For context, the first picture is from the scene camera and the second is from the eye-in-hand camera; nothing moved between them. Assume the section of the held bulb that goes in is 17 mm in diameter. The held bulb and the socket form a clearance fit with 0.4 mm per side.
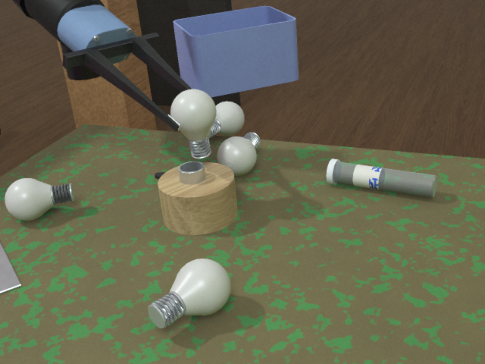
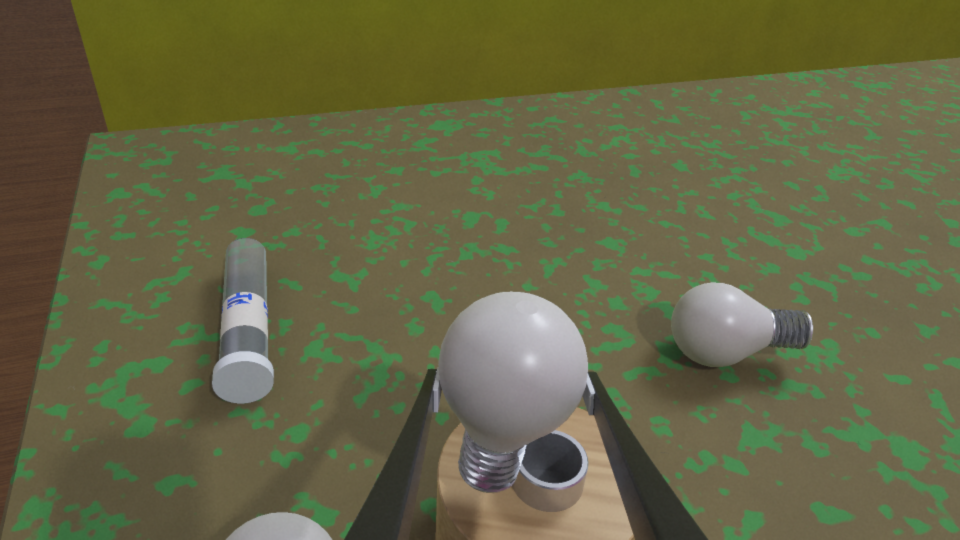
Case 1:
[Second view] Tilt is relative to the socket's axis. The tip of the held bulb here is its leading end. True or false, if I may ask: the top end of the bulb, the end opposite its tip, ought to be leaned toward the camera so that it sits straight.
True
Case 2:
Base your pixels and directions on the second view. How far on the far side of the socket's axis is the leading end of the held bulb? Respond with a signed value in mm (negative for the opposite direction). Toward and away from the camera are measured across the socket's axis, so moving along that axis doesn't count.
-9.8
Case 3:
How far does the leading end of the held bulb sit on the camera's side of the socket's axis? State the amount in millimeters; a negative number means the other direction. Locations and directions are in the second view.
9.8
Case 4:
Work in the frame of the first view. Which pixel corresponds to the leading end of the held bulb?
(201,153)
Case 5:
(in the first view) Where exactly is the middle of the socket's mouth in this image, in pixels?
(191,166)
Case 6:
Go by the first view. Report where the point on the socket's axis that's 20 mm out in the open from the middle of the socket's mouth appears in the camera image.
(187,143)
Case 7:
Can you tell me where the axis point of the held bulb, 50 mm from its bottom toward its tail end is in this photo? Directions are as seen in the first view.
(190,98)
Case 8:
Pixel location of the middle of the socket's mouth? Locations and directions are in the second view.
(551,457)
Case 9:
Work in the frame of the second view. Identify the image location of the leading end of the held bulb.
(487,469)
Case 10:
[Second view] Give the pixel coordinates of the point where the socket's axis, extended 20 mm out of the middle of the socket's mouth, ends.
(559,408)
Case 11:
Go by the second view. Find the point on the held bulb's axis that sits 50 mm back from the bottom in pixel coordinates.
(521,328)
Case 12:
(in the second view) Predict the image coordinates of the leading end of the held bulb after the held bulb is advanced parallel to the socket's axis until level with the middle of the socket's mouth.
(487,475)
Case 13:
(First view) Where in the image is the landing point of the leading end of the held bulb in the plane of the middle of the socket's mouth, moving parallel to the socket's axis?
(201,156)
